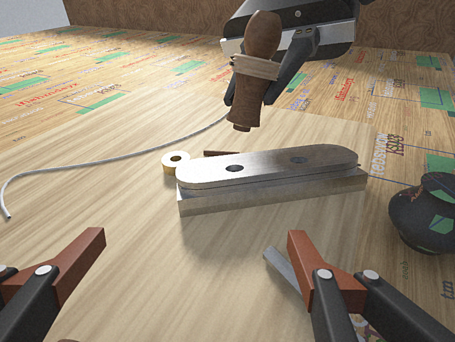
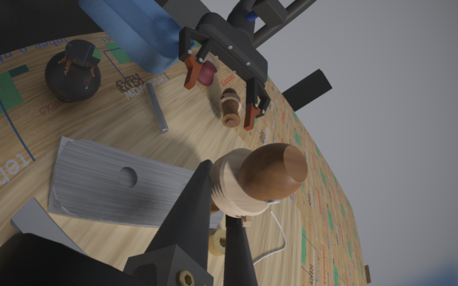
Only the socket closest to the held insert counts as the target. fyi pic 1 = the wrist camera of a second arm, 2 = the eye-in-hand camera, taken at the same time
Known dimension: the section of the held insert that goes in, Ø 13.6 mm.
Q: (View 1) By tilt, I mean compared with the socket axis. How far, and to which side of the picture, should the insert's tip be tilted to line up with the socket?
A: 15° to the right
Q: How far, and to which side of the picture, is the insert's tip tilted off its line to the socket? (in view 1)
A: 15° to the left
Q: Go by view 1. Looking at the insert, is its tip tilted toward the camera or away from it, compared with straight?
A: toward
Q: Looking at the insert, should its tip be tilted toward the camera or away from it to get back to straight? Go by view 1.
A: away
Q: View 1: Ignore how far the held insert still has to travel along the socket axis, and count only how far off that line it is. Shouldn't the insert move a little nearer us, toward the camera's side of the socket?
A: Yes
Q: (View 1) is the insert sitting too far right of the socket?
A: yes
